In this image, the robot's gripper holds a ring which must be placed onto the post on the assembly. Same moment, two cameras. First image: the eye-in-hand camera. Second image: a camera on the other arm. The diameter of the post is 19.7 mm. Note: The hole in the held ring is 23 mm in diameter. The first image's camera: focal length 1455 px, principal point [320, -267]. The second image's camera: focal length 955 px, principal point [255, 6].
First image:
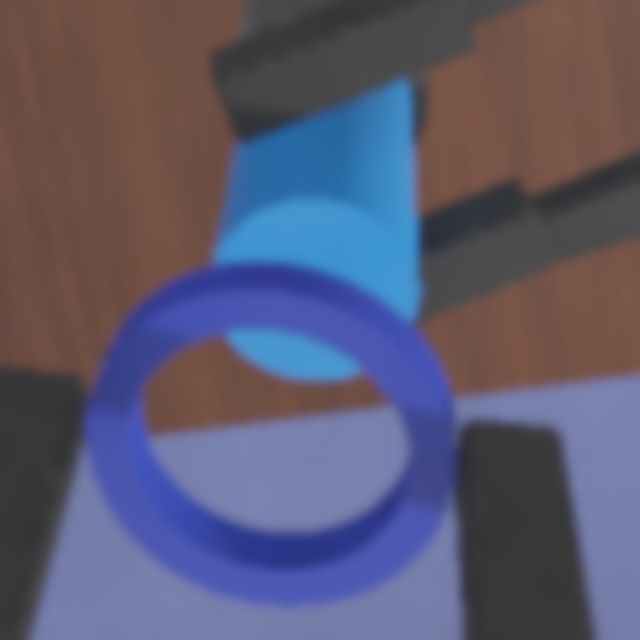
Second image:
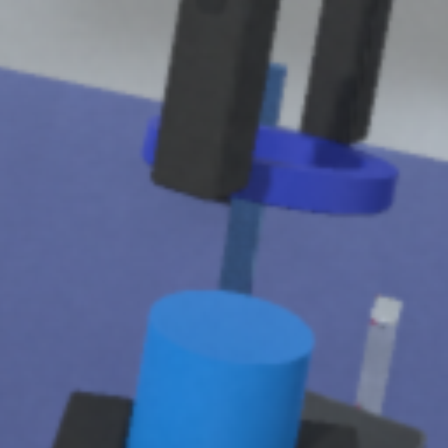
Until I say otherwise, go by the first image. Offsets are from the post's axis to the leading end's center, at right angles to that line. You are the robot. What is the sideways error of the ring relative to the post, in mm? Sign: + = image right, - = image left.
-2.4 mm
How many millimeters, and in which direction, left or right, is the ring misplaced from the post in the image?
2.4 mm, left
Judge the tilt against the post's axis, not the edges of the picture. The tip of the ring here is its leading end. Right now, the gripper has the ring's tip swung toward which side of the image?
Right
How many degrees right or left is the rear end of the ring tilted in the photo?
4° left.
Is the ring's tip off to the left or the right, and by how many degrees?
The right, 4°
